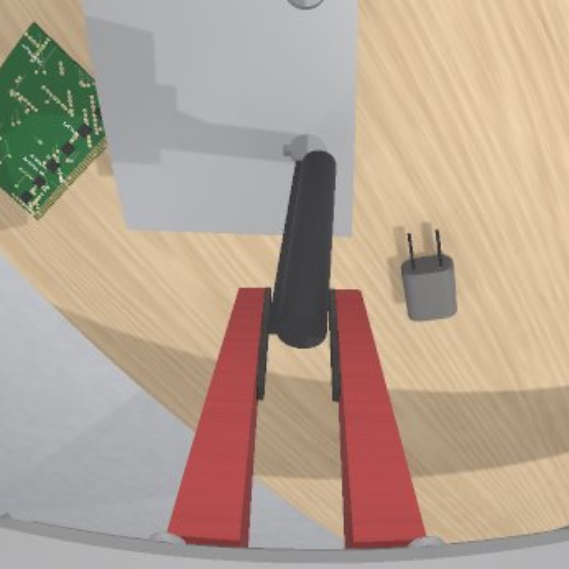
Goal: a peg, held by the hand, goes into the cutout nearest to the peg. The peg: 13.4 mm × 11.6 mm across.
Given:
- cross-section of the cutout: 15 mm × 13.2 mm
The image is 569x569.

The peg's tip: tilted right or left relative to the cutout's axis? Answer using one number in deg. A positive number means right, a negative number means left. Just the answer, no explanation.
0
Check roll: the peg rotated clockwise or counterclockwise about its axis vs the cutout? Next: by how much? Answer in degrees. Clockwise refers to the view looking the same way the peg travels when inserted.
Clockwise, 2°
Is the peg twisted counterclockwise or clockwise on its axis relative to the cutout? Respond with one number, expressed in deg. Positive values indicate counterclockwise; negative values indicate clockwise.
-2
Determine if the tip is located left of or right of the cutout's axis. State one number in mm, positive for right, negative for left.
4
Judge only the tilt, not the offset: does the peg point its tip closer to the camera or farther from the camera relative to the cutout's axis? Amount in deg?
0°
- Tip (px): (318, 165)
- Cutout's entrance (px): (307, 151)
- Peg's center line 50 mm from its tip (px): (308, 264)
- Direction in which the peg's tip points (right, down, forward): [0.05, -0.55, 0.84]
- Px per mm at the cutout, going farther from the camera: 2.5
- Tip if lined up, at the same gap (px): (305, 164)
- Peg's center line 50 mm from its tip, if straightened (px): (308, 264)
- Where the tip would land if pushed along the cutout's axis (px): (320, 151)
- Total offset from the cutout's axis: 4 mm
